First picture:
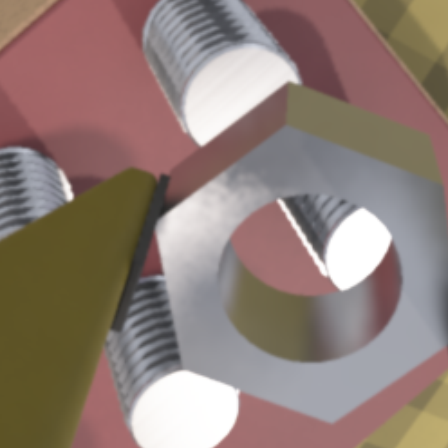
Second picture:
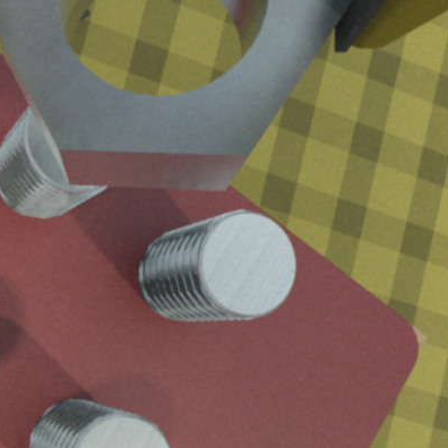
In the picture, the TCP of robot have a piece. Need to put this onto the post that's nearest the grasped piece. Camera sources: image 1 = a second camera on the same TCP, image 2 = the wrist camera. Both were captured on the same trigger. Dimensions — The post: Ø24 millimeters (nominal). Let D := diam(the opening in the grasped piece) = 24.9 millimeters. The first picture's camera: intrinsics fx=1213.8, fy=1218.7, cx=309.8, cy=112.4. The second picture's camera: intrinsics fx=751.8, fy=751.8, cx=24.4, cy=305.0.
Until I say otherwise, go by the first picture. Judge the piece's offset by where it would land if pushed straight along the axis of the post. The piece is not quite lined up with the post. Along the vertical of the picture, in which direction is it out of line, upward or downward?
Upward

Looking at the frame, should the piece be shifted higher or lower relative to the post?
Lower

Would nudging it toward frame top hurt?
Yes

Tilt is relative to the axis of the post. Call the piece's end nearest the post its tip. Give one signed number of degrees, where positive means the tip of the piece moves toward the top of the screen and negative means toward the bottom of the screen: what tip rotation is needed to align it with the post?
7

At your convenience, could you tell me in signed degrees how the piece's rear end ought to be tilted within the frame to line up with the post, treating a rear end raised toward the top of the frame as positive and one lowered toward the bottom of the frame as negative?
-7°

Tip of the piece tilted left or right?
Right

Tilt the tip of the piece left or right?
Left

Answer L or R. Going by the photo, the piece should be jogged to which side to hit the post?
R

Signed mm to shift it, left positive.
-1.9 mm

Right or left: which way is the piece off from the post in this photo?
It's off to the left.
